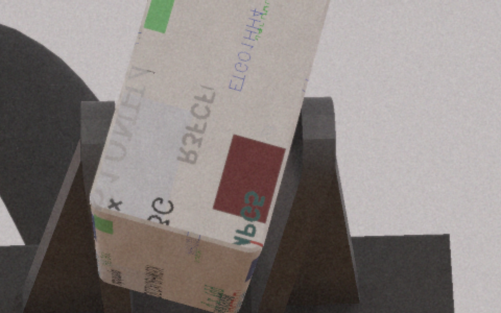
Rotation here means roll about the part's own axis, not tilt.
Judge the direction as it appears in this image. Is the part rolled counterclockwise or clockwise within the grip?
clockwise

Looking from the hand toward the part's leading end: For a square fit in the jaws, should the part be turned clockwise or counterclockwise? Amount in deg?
17.3 degrees clockwise

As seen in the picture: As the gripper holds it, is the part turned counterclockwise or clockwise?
clockwise

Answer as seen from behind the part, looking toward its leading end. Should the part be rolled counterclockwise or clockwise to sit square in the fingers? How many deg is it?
17.3 degrees clockwise
